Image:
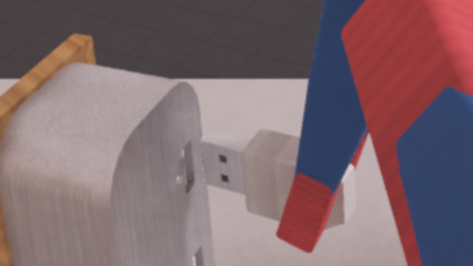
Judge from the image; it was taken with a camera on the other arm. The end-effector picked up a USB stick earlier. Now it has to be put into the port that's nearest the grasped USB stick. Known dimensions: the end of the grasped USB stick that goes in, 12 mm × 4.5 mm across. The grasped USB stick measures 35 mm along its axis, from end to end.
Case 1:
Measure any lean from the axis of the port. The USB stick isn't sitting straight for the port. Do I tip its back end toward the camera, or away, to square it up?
Away

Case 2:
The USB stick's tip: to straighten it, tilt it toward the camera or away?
Toward, by 3°.

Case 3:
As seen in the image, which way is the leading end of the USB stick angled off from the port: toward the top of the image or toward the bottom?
top

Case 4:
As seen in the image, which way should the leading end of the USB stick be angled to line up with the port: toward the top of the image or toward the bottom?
bottom

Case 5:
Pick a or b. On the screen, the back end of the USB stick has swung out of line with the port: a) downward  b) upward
a

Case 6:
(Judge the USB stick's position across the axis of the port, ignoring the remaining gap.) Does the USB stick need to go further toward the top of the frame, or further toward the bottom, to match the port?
Further toward the bottom
